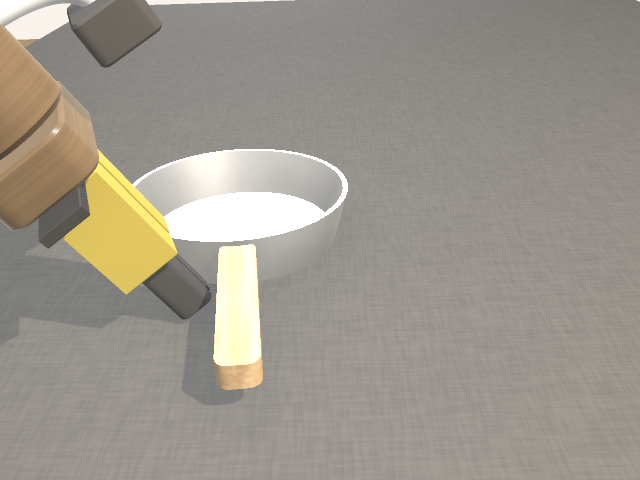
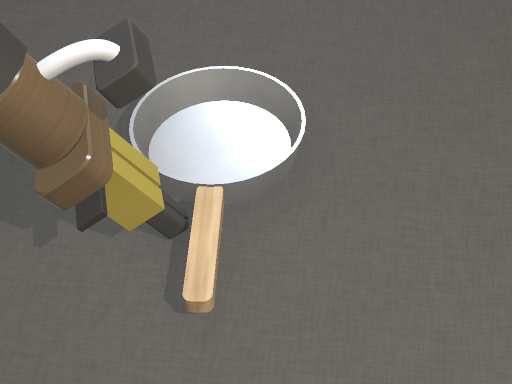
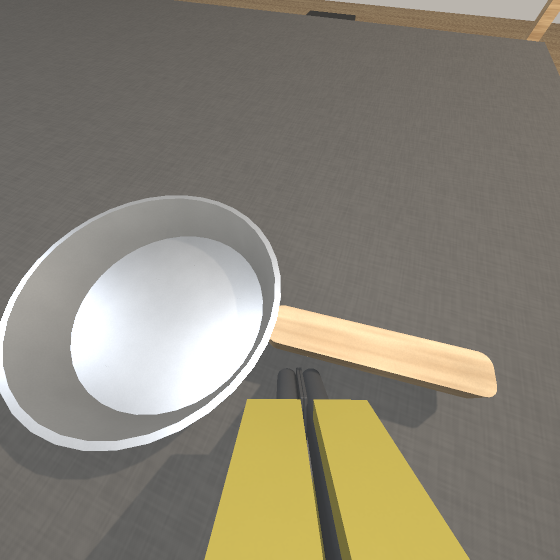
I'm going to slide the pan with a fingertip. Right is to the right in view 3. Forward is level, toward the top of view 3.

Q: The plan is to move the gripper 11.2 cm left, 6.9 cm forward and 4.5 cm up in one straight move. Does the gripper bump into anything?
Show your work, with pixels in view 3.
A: Path of the gripper's tip: (298, 386) to (97, 243)
Height above the table: 0.9 cm to 5.4 cm
After 1.6 cm, a finger hits the pan at (252, 367).
Answer: Yes

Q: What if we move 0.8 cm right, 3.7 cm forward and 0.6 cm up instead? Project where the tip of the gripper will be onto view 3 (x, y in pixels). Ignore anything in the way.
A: (310, 321)

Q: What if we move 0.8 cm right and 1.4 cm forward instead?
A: (311, 361)

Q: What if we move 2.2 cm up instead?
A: (301, 382)

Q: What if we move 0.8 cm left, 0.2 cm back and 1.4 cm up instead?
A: (284, 388)
